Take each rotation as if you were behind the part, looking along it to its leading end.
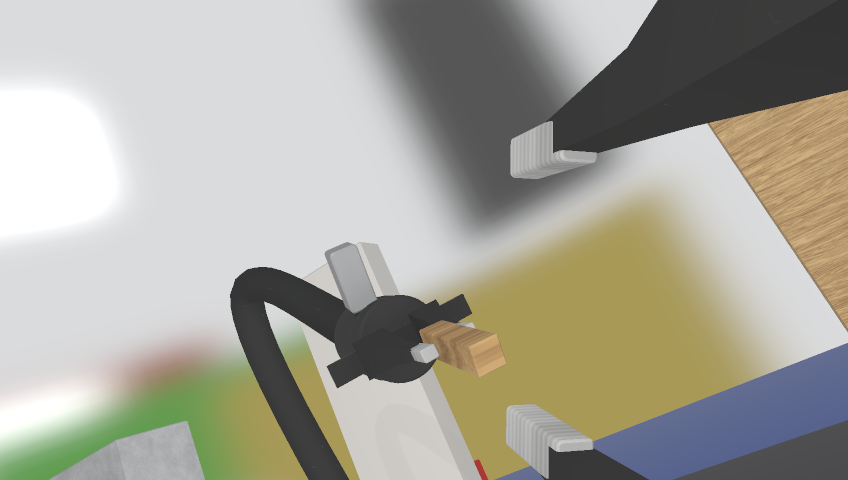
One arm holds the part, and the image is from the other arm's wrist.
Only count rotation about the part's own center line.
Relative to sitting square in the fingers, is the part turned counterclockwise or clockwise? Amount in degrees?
4° counterclockwise
